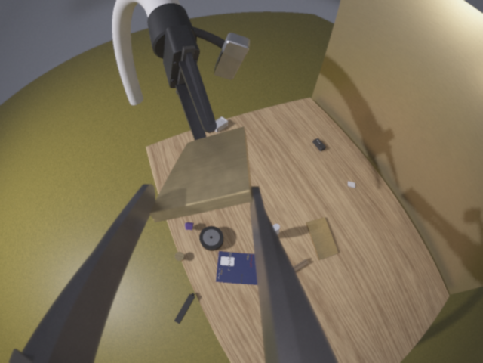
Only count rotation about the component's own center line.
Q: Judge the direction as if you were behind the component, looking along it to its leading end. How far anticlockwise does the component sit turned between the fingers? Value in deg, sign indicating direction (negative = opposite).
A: +18
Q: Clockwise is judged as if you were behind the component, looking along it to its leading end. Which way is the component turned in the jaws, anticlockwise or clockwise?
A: anticlockwise
